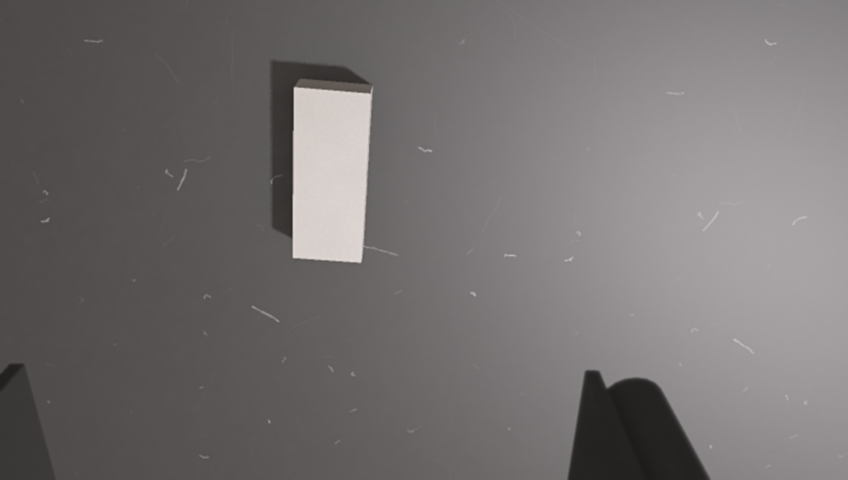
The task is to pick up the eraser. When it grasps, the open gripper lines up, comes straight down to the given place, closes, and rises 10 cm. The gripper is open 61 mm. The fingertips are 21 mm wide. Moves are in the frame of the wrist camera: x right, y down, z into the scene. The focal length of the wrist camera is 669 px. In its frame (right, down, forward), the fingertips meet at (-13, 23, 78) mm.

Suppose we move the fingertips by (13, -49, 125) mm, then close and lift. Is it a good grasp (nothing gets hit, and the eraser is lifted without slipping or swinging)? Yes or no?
No

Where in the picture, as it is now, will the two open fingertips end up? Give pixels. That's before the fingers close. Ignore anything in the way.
(324, 151) and (525, 156)

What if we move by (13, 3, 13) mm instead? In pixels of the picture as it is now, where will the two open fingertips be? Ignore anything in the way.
(202, 428) and (648, 432)

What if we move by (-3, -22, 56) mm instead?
(189, 243) and (495, 248)

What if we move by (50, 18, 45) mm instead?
(459, 466) and (788, 468)

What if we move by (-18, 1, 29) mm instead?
(40, 391) and (423, 394)
